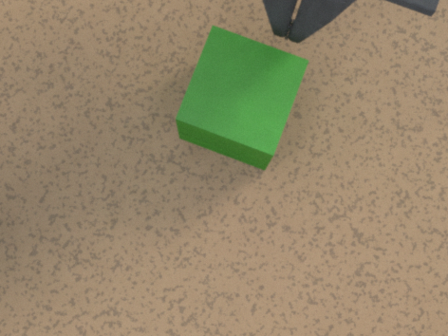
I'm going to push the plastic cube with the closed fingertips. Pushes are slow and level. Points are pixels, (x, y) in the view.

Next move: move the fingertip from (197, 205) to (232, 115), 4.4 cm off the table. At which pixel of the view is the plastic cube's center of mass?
(240, 101)

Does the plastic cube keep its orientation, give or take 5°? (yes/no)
yes
